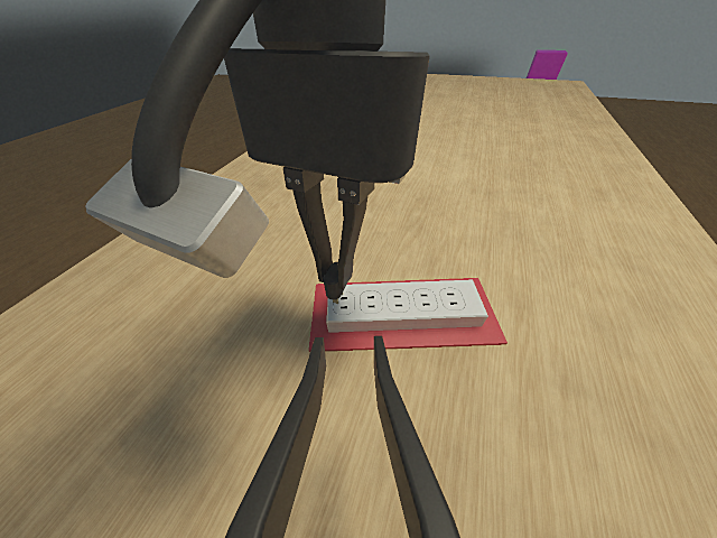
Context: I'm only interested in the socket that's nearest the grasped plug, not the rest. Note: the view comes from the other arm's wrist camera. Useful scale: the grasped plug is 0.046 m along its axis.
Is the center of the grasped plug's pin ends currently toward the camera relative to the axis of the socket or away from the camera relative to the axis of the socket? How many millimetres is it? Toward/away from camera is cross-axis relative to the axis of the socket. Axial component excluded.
away, 1 mm
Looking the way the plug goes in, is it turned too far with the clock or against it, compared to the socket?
With it
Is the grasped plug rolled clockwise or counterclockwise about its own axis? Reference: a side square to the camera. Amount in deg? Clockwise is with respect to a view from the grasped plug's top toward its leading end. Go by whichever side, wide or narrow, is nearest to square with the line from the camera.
clockwise, 30°
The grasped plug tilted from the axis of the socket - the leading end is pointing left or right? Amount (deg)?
0°
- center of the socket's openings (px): (344, 302)
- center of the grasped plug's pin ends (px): (338, 298)
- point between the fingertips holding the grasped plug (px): (335, 278)
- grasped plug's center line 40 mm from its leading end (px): (335, 275)
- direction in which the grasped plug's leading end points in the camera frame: [0.02, 0.67, 0.75]
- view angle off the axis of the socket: 35°
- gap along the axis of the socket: 8 mm
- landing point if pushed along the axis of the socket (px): (338, 302)
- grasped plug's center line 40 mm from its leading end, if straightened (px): (334, 275)
